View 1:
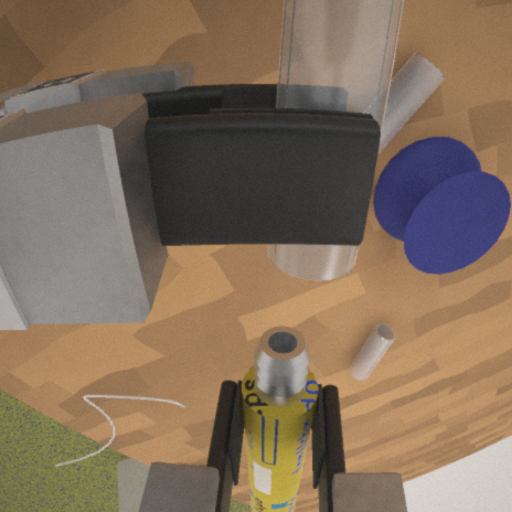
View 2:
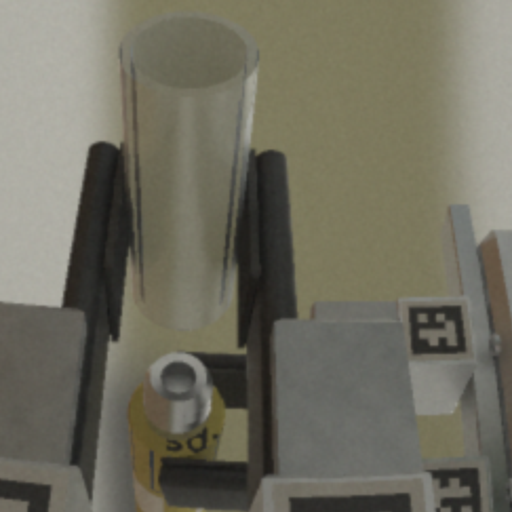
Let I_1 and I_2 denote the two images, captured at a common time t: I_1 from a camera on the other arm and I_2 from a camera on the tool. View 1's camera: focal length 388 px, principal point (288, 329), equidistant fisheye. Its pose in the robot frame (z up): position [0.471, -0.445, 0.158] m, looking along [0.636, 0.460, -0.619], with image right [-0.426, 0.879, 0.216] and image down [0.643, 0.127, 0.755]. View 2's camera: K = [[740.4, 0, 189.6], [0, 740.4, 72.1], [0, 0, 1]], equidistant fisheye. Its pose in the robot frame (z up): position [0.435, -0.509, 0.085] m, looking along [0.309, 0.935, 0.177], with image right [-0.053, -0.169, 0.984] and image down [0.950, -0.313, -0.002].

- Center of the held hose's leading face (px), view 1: (311, 254)
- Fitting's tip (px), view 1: (282, 342)
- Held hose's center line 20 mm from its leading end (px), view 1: (324, 153)
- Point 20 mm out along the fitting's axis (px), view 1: (287, 272)
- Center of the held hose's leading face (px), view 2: (182, 289)
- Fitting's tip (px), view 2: (178, 376)
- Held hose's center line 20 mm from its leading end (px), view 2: (184, 211)
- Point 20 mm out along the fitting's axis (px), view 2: (181, 324)
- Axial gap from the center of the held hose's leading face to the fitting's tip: 24.1 mm
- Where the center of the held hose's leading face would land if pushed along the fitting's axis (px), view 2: (178, 356)
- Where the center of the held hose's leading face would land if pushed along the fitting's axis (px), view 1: (301, 341)
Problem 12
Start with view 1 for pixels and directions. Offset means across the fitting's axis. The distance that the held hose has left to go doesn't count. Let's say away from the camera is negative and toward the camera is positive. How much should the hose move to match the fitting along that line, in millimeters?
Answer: +0.6 mm
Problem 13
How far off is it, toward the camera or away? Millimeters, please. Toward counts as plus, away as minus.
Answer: -0.6 mm
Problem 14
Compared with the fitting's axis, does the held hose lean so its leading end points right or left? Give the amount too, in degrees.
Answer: 1.3° left
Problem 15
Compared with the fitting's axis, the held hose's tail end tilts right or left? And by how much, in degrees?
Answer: 1.3° right
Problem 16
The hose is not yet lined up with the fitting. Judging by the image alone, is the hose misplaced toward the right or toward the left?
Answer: Toward the right
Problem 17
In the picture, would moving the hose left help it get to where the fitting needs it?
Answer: Yes
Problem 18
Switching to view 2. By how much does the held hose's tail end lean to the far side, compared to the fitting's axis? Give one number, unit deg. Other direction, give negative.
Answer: +1.4
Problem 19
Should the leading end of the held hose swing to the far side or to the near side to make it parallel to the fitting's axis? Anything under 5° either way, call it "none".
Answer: none
